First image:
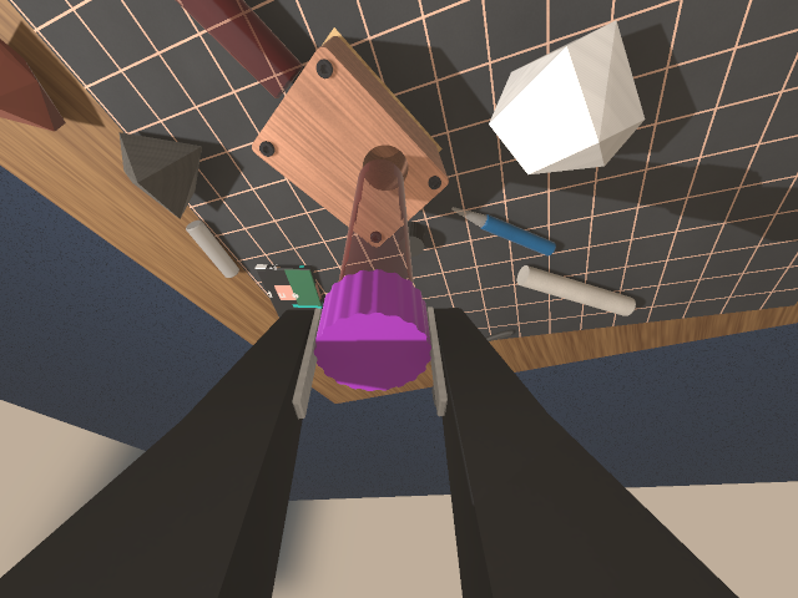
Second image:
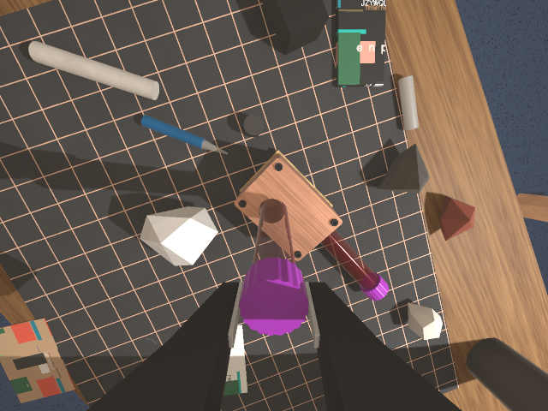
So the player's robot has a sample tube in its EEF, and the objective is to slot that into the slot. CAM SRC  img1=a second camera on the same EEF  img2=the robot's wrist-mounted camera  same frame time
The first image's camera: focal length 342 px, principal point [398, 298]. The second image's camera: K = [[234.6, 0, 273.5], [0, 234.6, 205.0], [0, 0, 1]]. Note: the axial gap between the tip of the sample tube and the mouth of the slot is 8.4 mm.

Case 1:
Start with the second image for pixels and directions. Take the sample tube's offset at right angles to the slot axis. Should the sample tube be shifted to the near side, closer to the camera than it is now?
No
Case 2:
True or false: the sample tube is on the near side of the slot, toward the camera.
True
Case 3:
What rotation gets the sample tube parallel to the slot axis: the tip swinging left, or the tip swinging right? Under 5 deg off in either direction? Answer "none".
none
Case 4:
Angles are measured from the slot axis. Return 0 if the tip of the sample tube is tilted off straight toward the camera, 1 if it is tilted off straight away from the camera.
0
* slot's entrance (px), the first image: [385, 168]
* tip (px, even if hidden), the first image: [380, 182]
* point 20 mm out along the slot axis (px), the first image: [385, 187]
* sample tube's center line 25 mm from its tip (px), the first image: [379, 206]
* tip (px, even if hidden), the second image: [274, 211]
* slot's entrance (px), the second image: [271, 211]
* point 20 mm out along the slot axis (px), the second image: [270, 219]
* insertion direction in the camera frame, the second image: [0.01, -0.29, 0.96]
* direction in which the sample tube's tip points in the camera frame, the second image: [0.00, -0.32, 0.95]
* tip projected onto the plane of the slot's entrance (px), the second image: [274, 208]
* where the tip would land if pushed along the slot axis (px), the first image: [380, 174]
